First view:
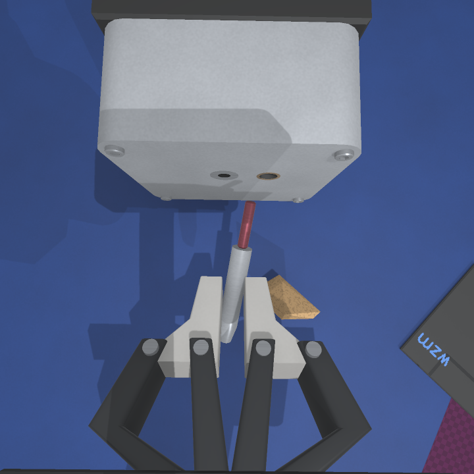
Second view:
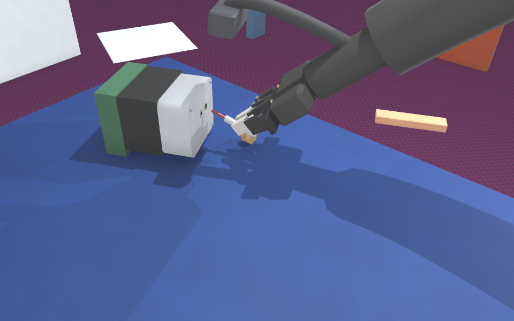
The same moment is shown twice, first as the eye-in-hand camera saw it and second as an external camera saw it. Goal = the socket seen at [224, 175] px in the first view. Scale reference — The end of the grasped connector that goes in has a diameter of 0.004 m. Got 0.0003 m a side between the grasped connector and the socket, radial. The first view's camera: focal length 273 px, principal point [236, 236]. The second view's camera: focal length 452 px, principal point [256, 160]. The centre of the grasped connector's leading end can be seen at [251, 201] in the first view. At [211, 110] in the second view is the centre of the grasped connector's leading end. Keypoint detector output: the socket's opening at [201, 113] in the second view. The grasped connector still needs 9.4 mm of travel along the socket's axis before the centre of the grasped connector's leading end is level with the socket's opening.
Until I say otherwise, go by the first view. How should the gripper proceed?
Swing the grasped connector's rear end 9 degrees right and 19 degrees toward the camera, pivoting on its tip. Shift the grasped connector 10.0 mm left. Then slide it straight in.

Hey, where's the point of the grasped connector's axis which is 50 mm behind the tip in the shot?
[228, 322]

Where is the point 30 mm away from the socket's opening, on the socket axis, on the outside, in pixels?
[222, 257]

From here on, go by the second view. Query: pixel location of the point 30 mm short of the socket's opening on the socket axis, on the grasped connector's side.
[226, 117]

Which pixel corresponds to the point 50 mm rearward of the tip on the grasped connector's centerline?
[249, 131]

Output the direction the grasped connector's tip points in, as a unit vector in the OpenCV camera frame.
[-0.87, -0.49, 0.09]

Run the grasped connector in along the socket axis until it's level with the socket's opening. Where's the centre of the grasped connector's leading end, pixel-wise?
[204, 109]

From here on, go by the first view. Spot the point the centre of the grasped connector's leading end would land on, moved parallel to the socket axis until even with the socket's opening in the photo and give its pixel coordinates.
[251, 176]
